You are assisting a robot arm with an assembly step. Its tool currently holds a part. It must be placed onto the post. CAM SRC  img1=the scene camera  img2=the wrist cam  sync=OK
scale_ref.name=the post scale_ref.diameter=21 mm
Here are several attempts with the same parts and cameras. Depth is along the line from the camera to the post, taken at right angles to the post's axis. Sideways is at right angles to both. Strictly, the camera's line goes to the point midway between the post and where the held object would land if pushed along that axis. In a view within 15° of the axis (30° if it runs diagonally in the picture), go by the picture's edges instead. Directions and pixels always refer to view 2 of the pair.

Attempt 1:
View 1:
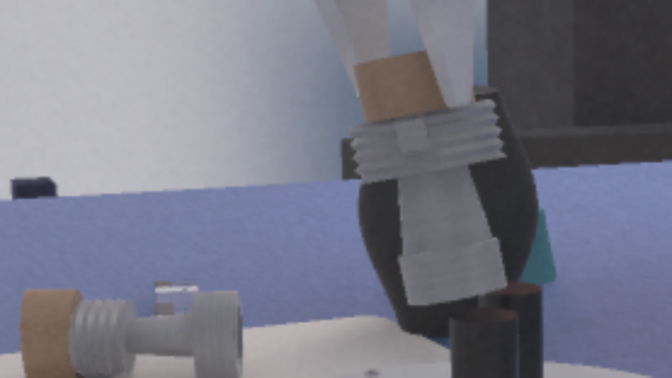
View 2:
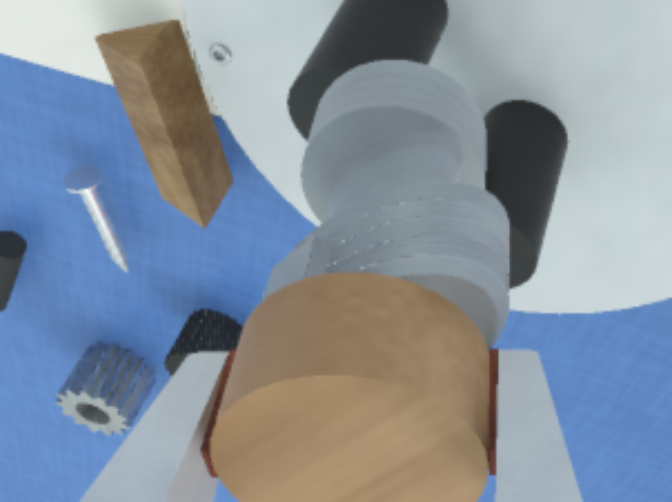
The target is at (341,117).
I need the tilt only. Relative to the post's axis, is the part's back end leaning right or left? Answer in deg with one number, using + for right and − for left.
8
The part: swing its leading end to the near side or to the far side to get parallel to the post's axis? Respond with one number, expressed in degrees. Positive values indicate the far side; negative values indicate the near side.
-9
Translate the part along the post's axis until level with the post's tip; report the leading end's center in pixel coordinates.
(407,123)

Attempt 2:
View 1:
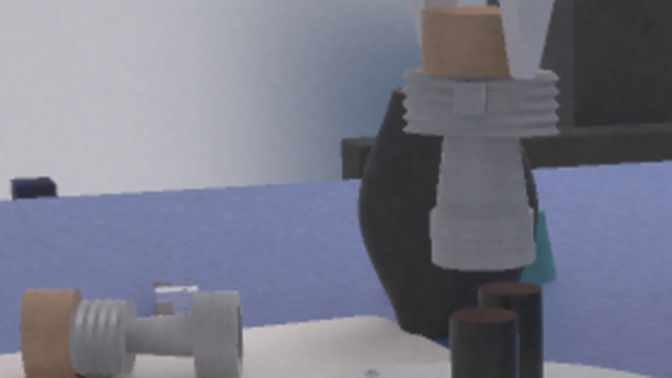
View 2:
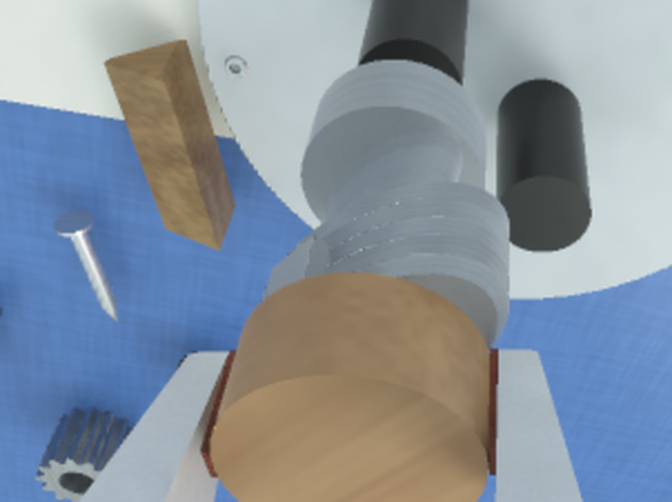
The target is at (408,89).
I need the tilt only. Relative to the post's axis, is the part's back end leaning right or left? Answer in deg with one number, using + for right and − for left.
0
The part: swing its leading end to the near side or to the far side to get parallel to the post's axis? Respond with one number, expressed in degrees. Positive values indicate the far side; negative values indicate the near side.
0
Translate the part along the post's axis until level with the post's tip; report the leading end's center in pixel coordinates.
(408,89)

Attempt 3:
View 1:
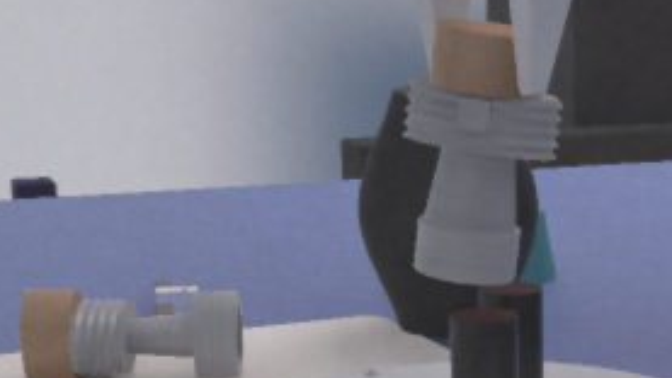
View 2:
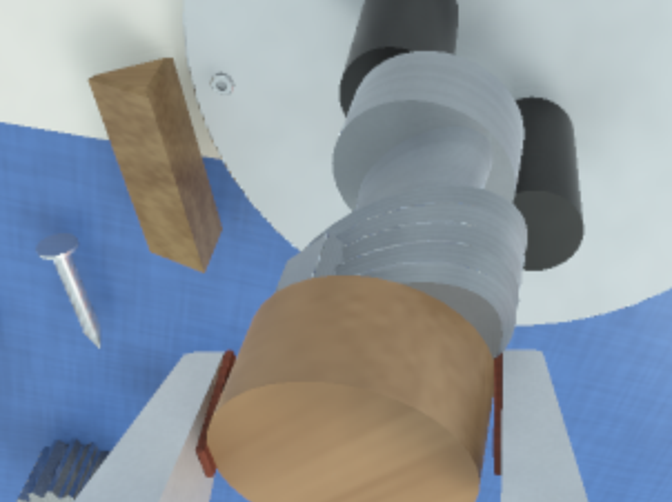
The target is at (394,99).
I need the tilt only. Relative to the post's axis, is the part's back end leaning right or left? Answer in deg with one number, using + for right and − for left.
-5
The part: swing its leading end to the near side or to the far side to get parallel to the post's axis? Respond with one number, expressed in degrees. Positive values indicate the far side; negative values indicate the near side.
6
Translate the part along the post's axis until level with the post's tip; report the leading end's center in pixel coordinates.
(441,96)

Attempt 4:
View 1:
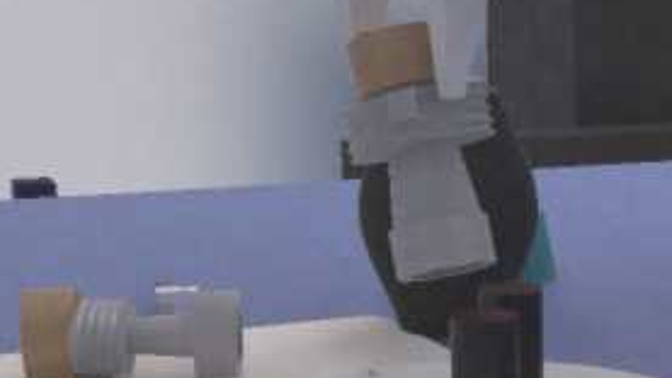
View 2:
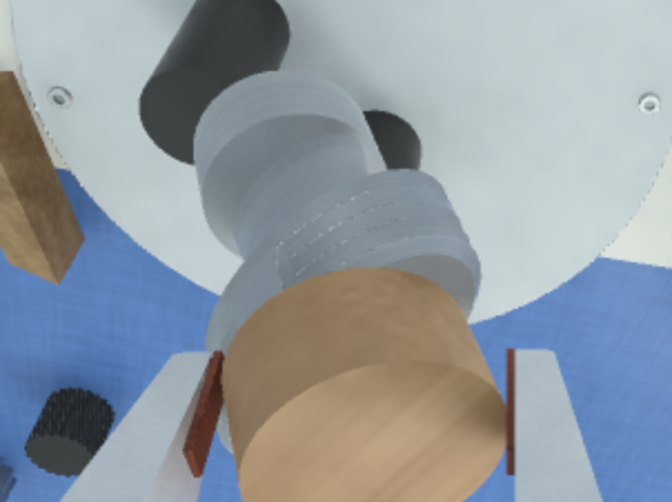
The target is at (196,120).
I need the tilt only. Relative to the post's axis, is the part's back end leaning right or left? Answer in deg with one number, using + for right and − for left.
17
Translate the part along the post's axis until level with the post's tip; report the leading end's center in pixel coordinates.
(294,119)

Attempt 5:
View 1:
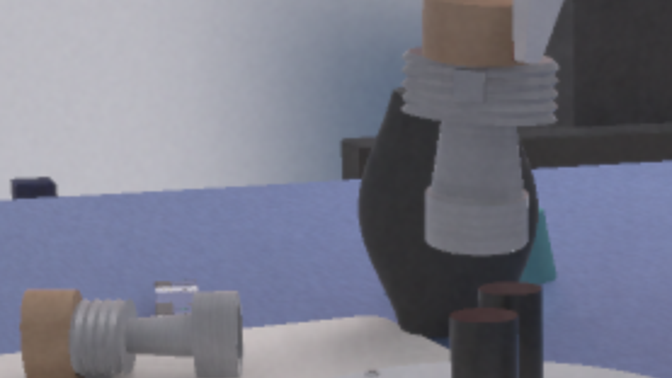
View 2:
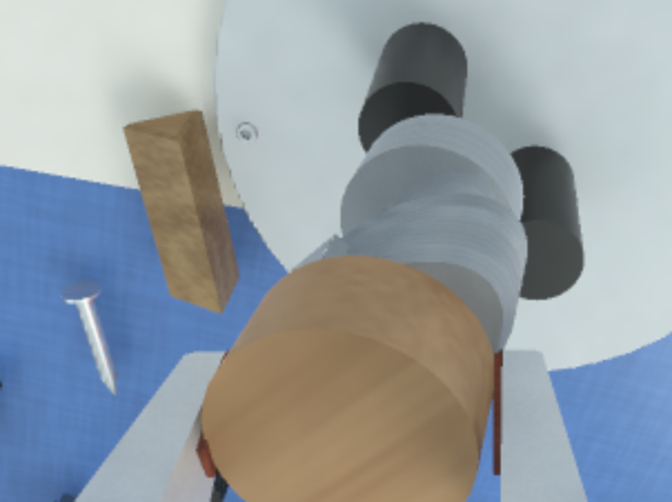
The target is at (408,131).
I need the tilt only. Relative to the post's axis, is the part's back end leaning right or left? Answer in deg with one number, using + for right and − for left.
-6
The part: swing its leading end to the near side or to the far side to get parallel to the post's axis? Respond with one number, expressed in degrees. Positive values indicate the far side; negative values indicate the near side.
0
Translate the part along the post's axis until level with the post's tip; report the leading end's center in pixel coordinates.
(448,146)
